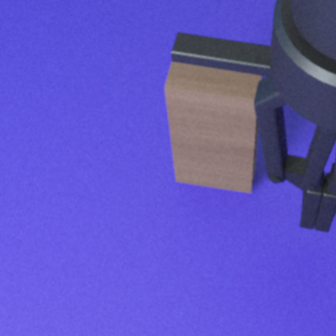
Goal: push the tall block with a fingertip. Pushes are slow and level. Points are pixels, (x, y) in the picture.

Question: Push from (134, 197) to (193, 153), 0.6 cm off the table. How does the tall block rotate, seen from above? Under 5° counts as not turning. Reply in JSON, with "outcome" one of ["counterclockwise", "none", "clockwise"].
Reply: {"outcome": "clockwise"}
